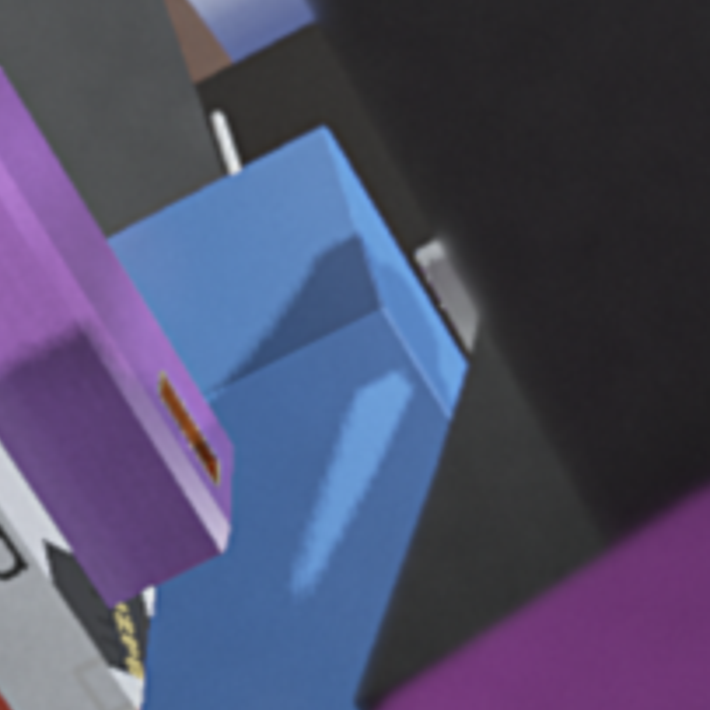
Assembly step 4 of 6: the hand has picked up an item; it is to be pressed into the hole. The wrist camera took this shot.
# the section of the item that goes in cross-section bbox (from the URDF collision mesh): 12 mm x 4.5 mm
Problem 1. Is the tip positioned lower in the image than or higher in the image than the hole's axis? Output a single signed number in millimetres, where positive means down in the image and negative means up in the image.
0
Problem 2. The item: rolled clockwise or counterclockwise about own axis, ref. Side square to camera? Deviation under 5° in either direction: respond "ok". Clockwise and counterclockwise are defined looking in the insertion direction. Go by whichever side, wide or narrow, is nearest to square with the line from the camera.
counterclockwise
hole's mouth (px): (189, 428)
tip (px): (442, 303)
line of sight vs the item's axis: 86°
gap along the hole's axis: 32 mm
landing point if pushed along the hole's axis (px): (190, 430)
